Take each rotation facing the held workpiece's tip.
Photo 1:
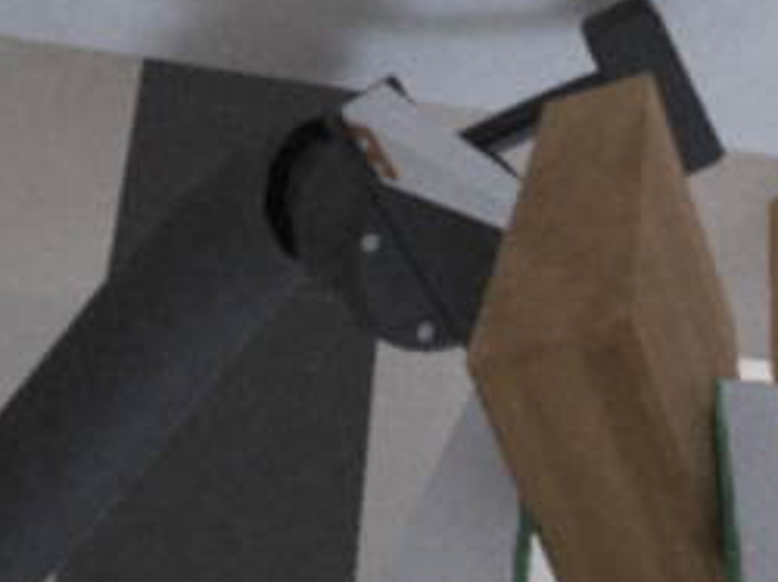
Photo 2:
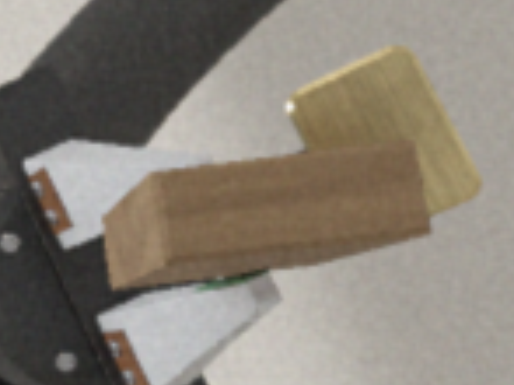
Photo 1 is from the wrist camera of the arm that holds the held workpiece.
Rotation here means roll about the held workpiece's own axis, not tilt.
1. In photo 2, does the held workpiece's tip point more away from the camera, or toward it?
toward
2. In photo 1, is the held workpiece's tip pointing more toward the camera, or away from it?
away
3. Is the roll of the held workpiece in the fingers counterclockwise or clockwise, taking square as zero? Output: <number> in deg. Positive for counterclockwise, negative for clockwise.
-18
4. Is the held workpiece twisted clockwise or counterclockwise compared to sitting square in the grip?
clockwise
